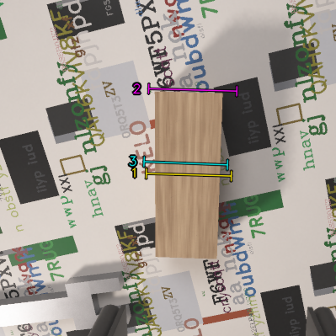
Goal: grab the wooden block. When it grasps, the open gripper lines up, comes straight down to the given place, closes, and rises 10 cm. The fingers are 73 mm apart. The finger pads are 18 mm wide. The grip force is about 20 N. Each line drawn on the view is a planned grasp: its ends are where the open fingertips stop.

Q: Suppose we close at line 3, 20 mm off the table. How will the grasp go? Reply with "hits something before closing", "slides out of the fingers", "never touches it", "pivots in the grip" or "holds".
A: holds
